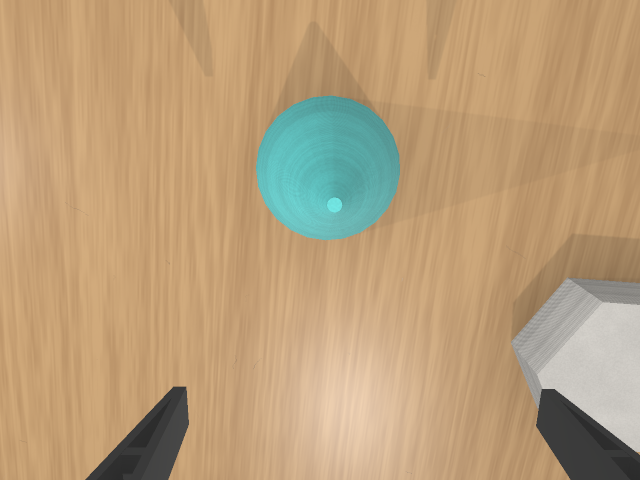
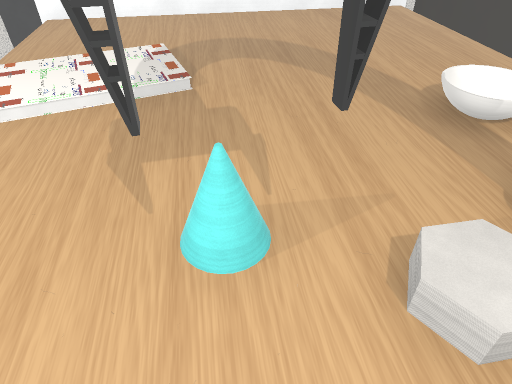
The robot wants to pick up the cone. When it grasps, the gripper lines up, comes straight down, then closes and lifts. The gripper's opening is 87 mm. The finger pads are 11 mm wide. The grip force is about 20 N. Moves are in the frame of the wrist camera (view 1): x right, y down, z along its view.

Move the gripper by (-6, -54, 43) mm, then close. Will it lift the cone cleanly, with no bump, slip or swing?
Yes.

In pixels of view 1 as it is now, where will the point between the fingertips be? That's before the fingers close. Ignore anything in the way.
(335, 201)

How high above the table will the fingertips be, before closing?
59 mm

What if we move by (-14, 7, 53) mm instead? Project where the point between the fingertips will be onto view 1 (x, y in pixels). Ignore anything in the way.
(312, 375)

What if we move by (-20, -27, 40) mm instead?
(293, 283)

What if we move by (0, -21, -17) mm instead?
(371, 335)

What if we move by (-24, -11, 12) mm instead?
(271, 350)

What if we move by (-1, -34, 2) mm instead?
(358, 268)

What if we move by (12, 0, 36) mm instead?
(391, 368)
